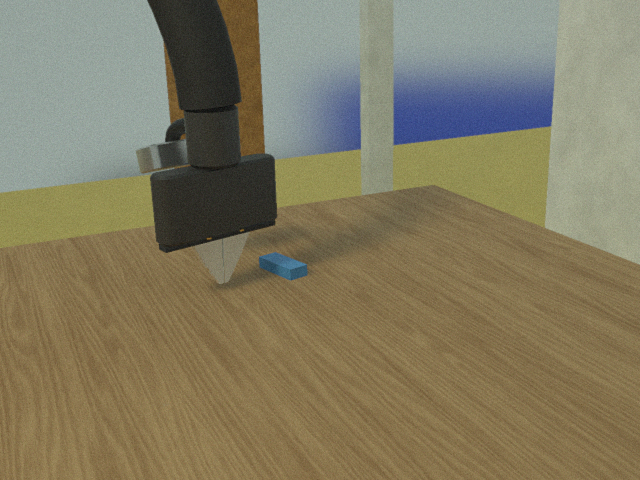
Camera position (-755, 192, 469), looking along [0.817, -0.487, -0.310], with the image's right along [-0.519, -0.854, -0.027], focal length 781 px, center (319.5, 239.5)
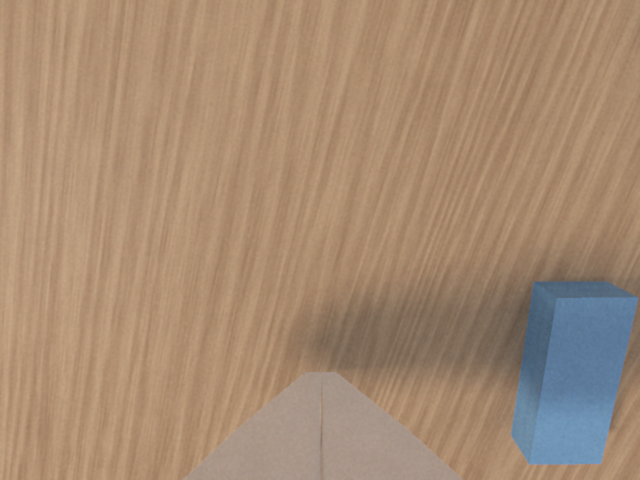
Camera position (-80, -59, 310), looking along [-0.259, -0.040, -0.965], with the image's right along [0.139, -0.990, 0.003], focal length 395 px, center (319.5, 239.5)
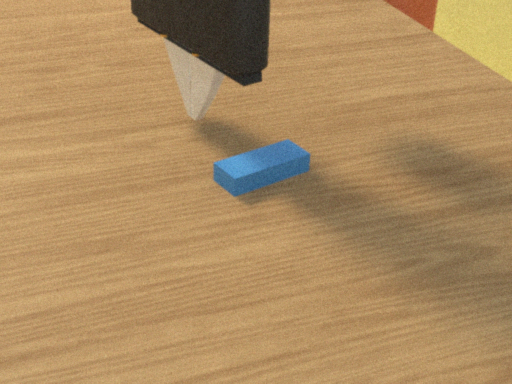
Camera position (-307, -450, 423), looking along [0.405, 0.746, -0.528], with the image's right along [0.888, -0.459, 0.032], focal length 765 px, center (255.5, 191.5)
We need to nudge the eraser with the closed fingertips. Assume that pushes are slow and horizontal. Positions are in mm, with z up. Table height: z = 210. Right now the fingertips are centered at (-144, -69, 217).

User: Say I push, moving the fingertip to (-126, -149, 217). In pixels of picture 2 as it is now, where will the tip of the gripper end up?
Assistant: (627, 359)

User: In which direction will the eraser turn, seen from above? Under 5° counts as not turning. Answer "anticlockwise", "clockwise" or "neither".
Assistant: clockwise
